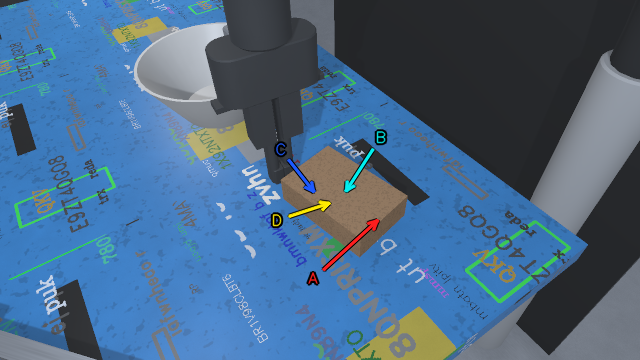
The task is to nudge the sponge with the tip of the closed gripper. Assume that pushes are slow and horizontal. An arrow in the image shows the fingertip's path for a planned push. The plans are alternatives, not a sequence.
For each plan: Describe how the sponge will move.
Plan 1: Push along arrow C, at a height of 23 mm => It slides, and turns counterclockwise by about 15° (seen from above).
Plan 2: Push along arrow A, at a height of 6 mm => It slides, and turns counterclockwise by about 40° (seen from above).
